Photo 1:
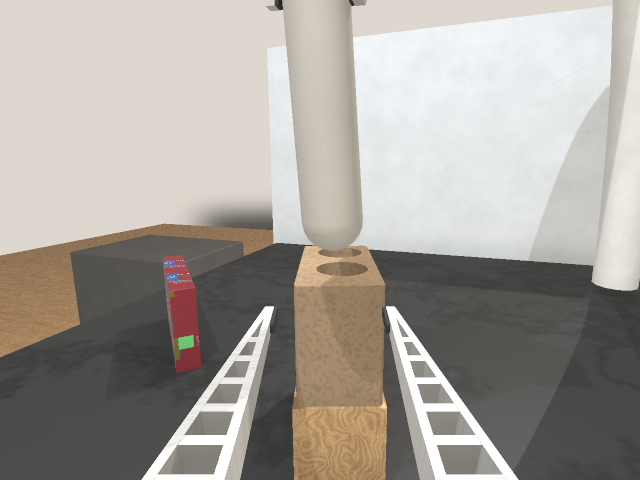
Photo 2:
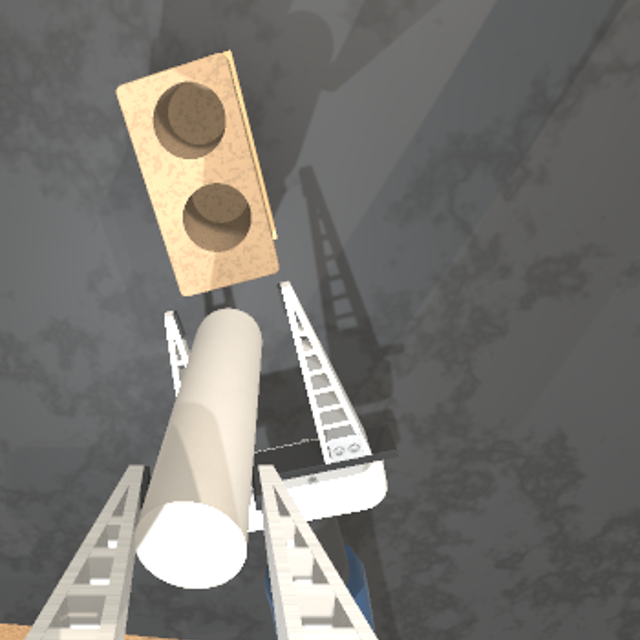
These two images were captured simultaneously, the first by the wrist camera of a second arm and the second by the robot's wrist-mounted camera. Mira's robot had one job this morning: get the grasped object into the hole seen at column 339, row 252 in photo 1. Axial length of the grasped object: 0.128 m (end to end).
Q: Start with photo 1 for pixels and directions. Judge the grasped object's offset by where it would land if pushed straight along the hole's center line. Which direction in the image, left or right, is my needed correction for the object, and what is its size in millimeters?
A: Right, 2.9 mm

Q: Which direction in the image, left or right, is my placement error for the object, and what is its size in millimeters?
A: Left, 2.9 mm

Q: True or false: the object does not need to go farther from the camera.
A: False

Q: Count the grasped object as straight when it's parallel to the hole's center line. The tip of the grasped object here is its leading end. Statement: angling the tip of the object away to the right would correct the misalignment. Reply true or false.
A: false
